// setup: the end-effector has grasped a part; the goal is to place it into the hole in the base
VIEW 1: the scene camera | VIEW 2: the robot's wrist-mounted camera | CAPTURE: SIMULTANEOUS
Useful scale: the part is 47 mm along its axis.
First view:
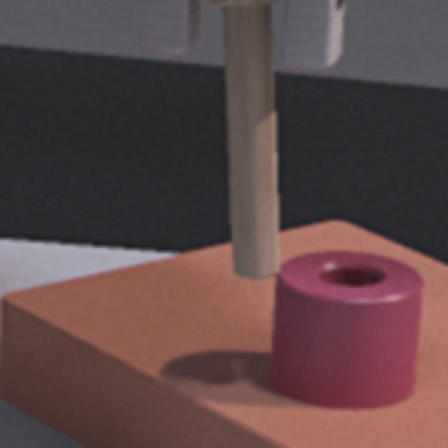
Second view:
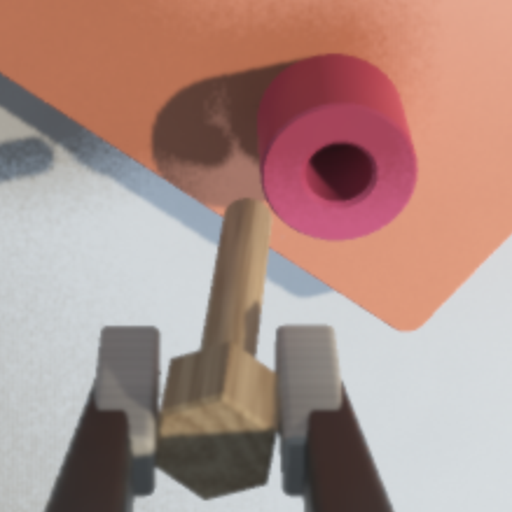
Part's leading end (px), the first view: [256, 274]
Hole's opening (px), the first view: [349, 274]
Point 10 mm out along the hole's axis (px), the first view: [354, 201]
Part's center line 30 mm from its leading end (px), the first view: [248, 49]
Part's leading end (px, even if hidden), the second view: [248, 216]
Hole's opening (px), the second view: [339, 175]
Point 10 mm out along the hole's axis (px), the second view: [345, 215]
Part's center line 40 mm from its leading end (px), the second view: [219, 408]
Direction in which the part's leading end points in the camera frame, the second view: [0.12, -0.43, 0.89]
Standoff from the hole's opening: 0.4 mm
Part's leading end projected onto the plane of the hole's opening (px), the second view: [248, 215]
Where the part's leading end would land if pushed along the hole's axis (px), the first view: [256, 277]

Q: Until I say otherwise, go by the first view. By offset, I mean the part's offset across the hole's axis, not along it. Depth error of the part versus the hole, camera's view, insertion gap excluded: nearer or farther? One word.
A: nearer

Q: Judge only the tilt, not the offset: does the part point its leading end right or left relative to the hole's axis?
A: Right

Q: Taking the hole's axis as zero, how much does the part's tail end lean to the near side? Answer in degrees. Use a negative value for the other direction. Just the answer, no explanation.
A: -1.8

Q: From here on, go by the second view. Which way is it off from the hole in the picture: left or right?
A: Left

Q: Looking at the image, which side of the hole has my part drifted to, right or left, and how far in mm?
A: Left, 11.7 mm
